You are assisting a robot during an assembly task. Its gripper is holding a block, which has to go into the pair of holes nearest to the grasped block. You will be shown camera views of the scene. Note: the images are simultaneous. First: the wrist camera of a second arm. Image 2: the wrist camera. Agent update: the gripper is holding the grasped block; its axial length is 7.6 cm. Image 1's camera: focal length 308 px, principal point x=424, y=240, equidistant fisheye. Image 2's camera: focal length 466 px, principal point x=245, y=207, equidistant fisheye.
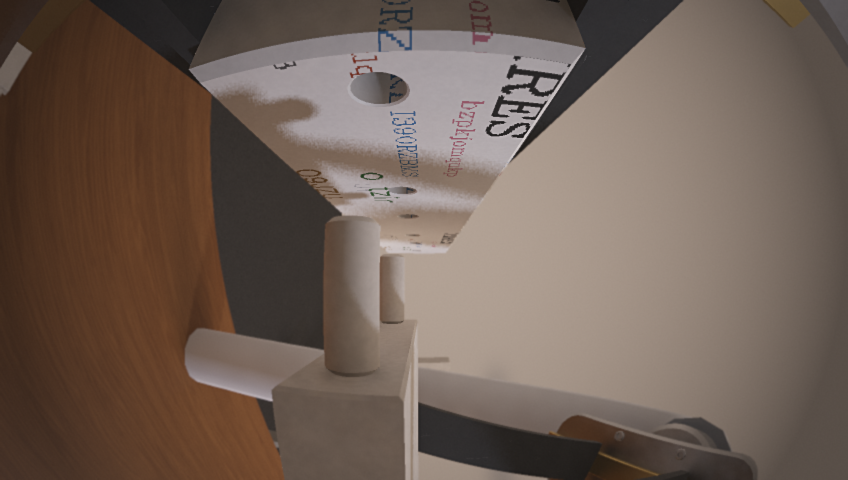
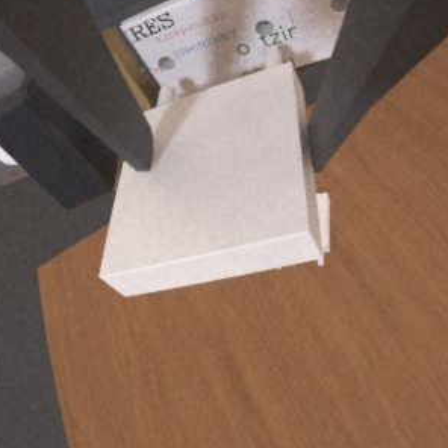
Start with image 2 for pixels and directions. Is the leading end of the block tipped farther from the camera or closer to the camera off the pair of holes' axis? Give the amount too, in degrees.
0 degrees

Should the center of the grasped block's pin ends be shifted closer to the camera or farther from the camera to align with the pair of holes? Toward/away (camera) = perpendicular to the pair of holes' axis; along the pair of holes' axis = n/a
closer

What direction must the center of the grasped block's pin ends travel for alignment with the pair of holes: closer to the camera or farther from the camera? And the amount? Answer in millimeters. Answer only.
1.1 mm closer

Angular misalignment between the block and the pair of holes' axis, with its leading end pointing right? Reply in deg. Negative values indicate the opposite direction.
0

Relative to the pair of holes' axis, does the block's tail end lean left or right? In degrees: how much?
0 degrees

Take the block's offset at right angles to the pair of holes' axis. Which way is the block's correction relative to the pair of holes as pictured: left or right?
Left

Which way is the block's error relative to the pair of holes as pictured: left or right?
Right

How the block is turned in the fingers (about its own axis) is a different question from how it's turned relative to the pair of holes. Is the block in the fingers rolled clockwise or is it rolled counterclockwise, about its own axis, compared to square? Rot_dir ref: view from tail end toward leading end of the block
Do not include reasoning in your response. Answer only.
counterclockwise

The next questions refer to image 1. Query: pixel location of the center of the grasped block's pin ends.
x=380, y=244

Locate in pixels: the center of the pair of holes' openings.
x=394, y=157

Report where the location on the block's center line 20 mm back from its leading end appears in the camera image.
x=380, y=364

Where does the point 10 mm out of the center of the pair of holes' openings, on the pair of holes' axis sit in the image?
x=392, y=215

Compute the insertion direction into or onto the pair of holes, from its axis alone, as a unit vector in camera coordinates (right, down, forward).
[0.00, -0.99, 0.14]

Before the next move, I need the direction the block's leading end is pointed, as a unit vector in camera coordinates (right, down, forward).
[0.00, -0.99, 0.14]

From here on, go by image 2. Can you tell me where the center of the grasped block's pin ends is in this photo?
x=218, y=72

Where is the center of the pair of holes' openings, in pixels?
x=214, y=46

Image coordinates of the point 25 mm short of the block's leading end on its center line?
x=214, y=121

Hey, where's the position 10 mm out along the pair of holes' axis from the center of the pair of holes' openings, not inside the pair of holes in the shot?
x=212, y=61

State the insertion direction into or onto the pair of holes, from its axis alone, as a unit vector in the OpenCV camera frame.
[0.01, -0.79, 0.61]

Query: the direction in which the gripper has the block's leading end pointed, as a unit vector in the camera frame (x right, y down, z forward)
[0.01, -0.79, 0.61]

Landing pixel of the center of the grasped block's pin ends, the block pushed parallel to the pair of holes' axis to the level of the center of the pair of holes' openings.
x=220, y=49

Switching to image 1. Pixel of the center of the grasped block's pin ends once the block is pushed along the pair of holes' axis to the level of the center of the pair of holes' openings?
x=382, y=161
